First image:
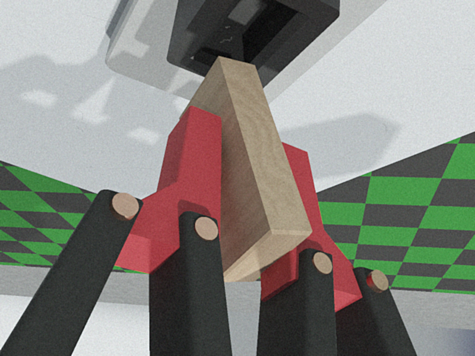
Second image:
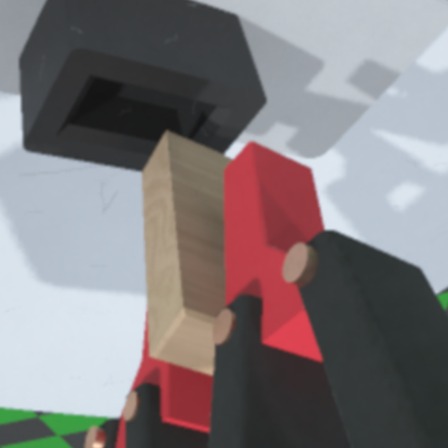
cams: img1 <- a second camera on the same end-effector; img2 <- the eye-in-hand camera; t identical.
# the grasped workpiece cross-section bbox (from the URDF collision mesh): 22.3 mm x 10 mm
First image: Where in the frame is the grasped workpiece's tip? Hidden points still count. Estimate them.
[214, 90]

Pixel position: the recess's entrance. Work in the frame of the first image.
[246, 39]

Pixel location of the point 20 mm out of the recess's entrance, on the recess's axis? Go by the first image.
[237, 109]

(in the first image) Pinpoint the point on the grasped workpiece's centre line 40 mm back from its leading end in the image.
[254, 232]

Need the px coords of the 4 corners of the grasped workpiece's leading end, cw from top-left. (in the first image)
[219, 56], [250, 64], [211, 120], [181, 115]

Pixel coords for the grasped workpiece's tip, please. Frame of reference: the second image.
[207, 172]

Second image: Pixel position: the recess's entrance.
[145, 122]

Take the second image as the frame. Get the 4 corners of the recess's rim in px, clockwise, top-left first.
[96, 85], [219, 114], [187, 155], [69, 132]

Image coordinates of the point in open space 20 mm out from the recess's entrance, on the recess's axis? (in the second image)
[162, 210]

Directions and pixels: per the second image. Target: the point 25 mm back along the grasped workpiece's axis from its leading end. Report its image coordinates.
[222, 259]

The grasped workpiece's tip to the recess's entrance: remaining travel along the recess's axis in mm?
8 mm

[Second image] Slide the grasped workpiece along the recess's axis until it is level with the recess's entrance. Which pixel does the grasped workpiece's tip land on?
[199, 139]

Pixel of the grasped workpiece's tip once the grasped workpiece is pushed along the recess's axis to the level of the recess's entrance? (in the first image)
[218, 64]

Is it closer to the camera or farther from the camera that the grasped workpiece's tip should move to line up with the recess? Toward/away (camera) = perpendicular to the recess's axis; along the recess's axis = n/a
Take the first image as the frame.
closer

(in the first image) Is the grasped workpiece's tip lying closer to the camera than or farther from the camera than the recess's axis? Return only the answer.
farther

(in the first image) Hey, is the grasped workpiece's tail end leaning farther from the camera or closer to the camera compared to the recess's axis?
closer

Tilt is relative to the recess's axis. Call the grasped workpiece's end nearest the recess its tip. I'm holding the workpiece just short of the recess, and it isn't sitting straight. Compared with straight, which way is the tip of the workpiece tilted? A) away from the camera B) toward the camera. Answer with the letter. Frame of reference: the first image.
A

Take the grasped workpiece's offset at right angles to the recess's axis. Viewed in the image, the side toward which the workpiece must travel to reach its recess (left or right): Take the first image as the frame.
Right

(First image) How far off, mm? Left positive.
6 mm

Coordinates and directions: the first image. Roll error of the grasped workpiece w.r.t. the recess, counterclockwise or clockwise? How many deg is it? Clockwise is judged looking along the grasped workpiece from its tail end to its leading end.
clockwise, 2 deg

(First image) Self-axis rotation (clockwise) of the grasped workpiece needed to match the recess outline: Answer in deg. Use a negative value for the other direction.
-2
